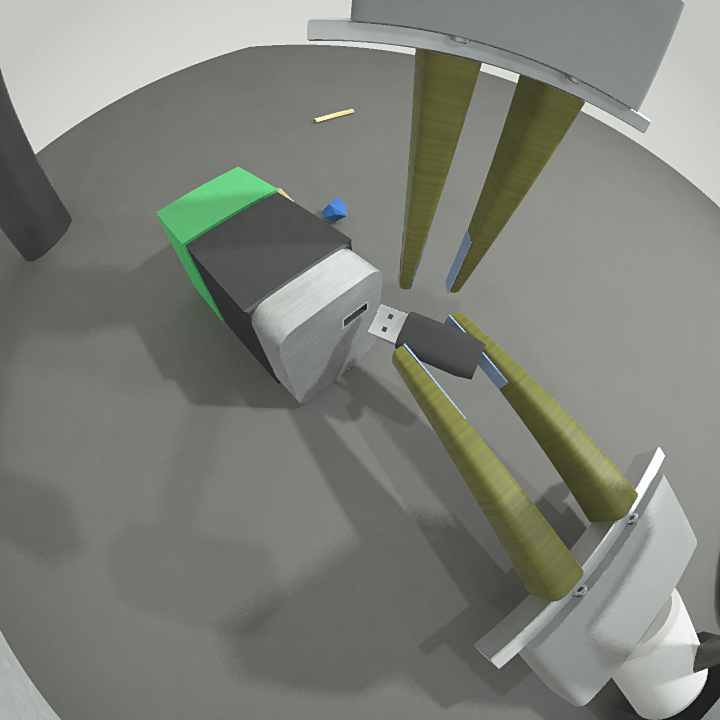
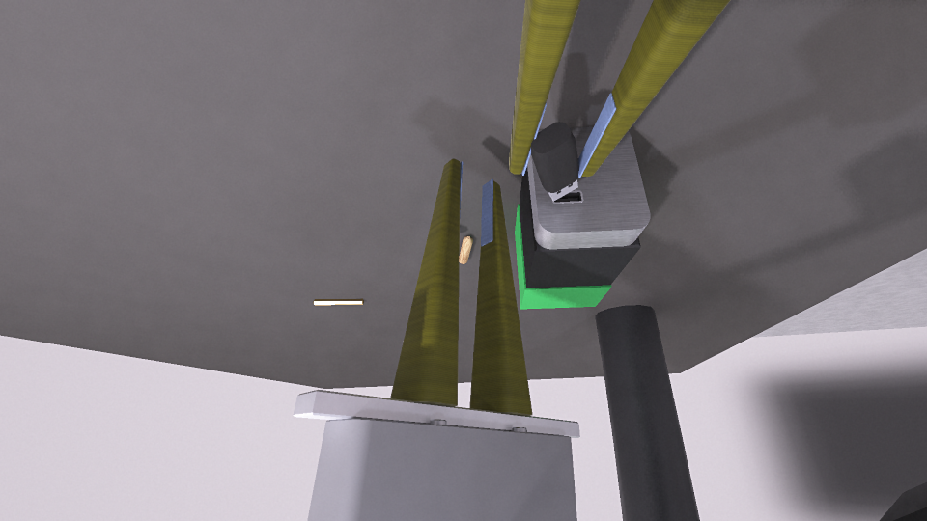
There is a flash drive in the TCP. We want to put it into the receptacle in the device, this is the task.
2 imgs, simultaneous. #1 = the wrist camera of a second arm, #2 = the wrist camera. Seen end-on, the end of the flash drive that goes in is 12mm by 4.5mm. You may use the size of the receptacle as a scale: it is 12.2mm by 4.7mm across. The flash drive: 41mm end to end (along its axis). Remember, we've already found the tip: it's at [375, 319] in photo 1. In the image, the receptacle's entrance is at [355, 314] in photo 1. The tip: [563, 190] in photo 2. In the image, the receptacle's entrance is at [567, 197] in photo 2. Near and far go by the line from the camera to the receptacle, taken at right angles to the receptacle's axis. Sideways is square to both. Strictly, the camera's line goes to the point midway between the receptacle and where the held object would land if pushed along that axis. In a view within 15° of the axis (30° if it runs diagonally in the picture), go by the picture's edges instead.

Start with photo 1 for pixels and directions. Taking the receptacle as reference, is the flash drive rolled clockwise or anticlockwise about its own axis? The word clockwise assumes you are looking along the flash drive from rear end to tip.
anticlockwise

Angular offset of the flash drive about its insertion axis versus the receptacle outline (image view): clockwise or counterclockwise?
counterclockwise

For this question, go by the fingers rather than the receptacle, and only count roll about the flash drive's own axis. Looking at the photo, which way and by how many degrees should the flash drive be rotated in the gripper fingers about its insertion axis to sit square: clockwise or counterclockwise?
clockwise, 24°

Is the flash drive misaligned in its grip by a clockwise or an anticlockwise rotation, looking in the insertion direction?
Anticlockwise

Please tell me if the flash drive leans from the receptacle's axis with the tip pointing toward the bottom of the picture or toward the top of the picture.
down

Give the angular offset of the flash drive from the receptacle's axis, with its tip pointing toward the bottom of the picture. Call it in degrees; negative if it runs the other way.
18

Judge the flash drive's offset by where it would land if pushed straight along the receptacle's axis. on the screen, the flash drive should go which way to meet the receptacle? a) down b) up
a

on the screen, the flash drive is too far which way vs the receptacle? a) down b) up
b
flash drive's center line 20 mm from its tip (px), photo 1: [423, 339]
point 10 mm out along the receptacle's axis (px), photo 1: [374, 330]
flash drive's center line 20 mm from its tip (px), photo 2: [558, 168]
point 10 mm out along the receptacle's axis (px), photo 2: [571, 184]
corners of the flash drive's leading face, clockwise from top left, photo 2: [548, 193], [573, 179], [578, 187], [553, 201]
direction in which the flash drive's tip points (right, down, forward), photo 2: [0.34, 0.26, 0.90]
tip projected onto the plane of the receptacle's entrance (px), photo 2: [560, 200]
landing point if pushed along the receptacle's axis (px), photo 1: [361, 308]

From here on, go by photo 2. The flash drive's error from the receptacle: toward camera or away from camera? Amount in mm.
Toward camera, 2.4 mm.
